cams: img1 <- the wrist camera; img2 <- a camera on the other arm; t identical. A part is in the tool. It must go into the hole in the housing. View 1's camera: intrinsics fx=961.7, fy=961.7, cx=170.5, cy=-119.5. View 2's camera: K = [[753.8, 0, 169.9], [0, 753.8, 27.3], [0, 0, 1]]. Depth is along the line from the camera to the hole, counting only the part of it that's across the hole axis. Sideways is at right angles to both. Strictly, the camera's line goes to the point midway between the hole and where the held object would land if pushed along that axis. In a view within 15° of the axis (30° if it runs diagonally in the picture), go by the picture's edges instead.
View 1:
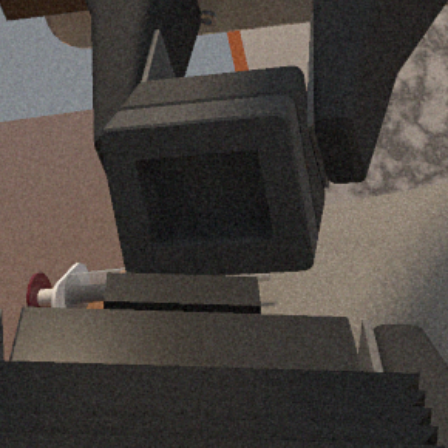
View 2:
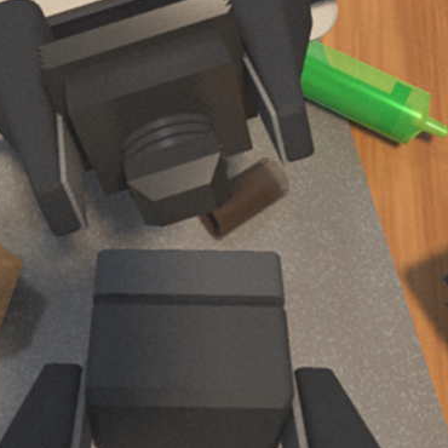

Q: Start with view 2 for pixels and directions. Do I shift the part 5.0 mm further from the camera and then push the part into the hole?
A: Not yet. That move goes the wrong way. Swing the part's rear end 12° to the right and 6° nearer to the camera, pivoting on its tip. Twist it 13° anticlockwise, as seen from its rear end. Shift the part 5.0 mm nearer to the camera. Then push it straight in.
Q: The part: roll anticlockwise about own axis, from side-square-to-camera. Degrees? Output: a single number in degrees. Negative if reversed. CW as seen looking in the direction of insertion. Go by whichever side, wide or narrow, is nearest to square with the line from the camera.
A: -2
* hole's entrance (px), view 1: (203, 199)
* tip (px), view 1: (180, 302)
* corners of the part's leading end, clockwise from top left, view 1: (137, 273), (224, 275), (222, 332), (136, 329)
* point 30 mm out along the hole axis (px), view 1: (155, 310)
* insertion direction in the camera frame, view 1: [0.24, -0.14, 0.96]
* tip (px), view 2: (186, 205)
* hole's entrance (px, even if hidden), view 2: (187, 286)
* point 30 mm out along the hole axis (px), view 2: (186, 149)
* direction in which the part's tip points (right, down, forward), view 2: [0.20, 0.58, -0.79]
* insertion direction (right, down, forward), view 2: [-0.01, 0.68, -0.73]
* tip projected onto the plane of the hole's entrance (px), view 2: (186, 300)
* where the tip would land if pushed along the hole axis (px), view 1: (209, 230)
